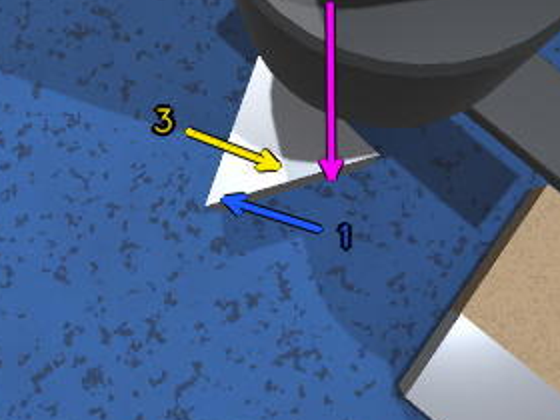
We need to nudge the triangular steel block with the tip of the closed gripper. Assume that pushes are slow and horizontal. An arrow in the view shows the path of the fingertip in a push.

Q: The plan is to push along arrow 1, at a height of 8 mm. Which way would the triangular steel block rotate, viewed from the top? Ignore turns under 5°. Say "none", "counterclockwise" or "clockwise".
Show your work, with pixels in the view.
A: The push goes from (318, 229) to (226, 199).
In the view, it goes mostly left.
The center of mass is at (285, 139).
The push's line passes below the center of mass.
Pushing left, below the center of mass, turns it clockwise.
Answer: clockwise
